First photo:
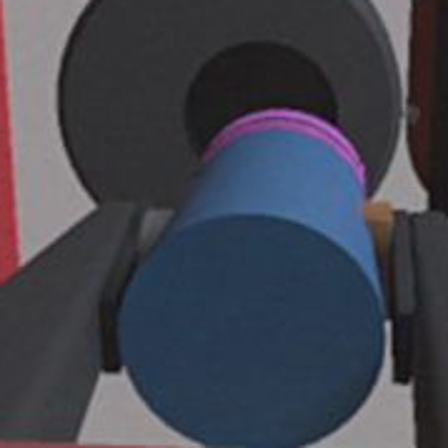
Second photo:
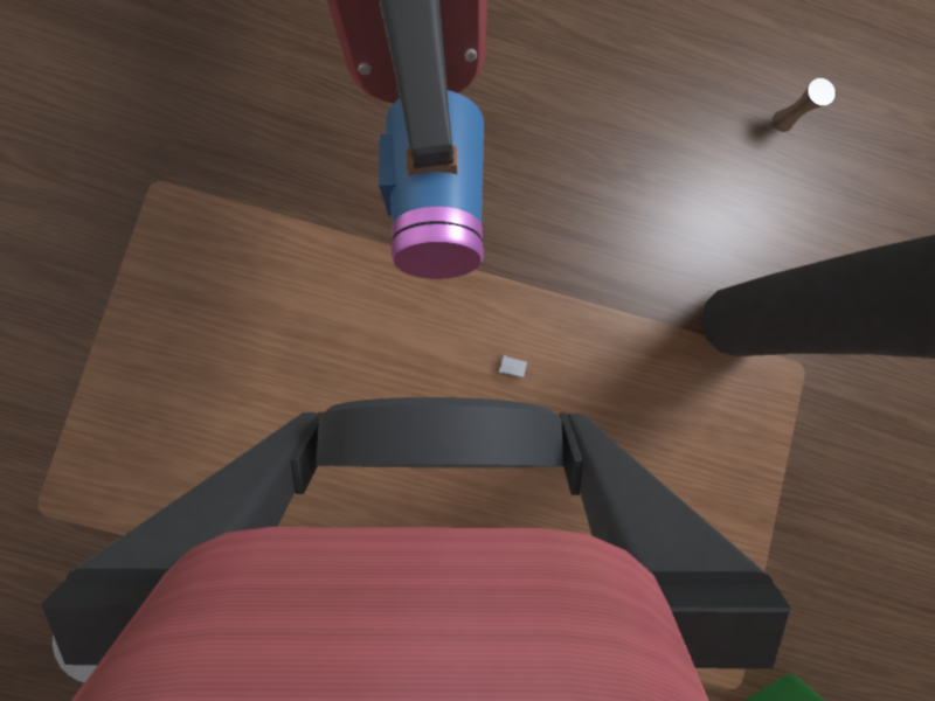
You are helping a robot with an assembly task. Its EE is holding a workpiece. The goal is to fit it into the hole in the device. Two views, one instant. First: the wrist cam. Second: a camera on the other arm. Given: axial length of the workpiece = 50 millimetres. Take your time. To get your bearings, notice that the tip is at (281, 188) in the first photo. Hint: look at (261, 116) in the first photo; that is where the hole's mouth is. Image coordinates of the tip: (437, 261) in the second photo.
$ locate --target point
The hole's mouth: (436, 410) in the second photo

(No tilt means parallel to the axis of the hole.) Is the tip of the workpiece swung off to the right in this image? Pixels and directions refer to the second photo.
Yes.
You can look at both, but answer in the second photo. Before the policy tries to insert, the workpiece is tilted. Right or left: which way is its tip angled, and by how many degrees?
Right, 2 degrees
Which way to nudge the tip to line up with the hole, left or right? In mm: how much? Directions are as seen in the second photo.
1 mm right
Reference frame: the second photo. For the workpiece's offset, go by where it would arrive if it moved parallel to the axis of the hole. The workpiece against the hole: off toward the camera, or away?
toward the camera
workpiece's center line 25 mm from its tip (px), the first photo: (269, 251)
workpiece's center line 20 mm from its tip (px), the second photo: (436, 204)
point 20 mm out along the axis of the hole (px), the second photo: (438, 345)
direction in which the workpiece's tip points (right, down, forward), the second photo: [0.04, 0.96, -0.29]
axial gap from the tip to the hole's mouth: 45 mm
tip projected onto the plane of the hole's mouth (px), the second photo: (434, 407)
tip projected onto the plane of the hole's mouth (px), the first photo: (291, 118)
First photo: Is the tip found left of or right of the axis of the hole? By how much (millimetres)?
6 mm right
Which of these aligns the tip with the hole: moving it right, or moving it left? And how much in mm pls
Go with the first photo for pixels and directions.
6 mm left
